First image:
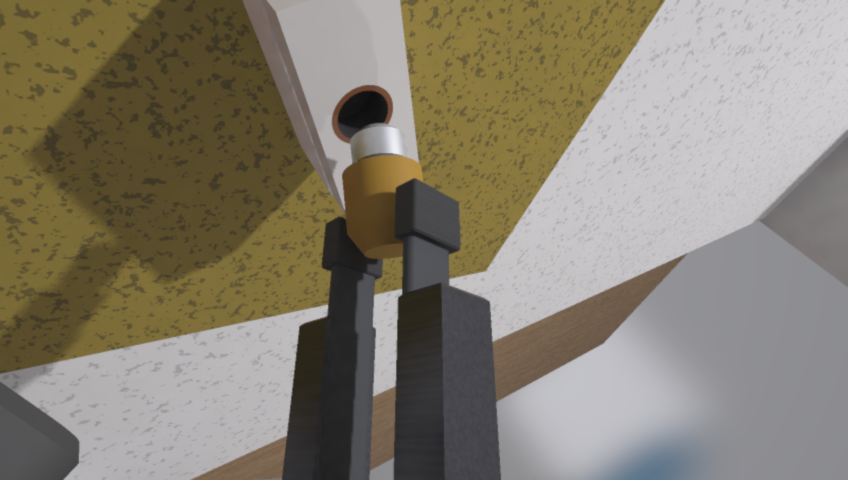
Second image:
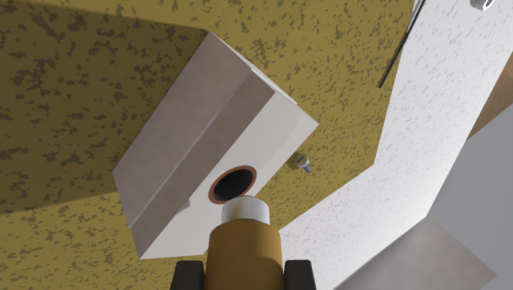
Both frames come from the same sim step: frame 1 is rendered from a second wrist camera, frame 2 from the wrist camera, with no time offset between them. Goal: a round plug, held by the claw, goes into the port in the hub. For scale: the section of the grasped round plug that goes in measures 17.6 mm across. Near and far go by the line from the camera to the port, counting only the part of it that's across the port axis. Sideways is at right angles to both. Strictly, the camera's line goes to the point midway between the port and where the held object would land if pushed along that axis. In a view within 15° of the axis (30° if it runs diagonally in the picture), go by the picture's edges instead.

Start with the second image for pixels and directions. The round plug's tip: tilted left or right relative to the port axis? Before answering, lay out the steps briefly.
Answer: Tip at x=245, y=204
20 mm back along its center line: x=244, y=255
If it were straight, that would be at x=274, y=248
The difference has a component of 28.3 px left
At about 3.03 px/mm, that's 28.3 / 3.03 = 9.3 mm
Its back end leans asin(9.3 / 20) = 28° that way, so its tip points right
Answer: right
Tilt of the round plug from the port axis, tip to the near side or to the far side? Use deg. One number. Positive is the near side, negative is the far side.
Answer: -11
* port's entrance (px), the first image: x=363, y=115
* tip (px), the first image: x=377, y=133
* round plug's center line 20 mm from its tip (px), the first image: x=384, y=191
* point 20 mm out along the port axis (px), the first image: x=391, y=151
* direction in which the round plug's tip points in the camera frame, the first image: [-0.14, -0.95, 0.27]
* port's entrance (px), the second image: x=233, y=185
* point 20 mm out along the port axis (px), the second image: x=258, y=224
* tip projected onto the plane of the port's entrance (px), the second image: x=233, y=185
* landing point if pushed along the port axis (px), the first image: x=363, y=115
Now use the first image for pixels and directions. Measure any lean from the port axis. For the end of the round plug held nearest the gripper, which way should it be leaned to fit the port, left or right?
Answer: right
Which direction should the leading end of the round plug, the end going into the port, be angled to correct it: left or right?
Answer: left
